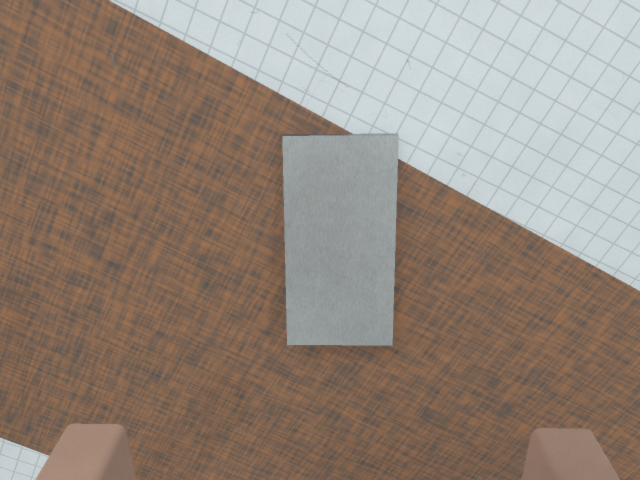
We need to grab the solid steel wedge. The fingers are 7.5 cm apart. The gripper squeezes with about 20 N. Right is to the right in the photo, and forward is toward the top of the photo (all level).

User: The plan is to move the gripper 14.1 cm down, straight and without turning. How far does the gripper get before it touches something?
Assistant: All the way

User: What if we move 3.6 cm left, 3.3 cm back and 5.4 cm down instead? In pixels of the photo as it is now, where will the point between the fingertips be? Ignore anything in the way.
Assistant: (212, 403)
